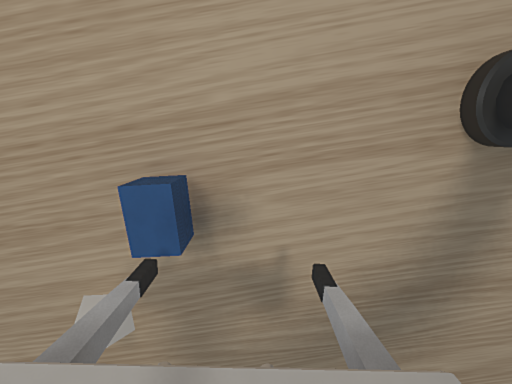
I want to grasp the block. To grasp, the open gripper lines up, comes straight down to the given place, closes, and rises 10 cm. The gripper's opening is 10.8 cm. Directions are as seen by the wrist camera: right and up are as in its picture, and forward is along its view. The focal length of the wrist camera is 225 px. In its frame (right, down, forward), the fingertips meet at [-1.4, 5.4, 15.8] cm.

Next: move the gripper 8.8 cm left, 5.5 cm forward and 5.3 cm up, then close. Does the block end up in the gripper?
Yes.

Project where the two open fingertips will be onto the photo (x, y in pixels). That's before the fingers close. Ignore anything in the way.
[90, 191] and [205, 195]

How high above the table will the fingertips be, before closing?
2.9 cm
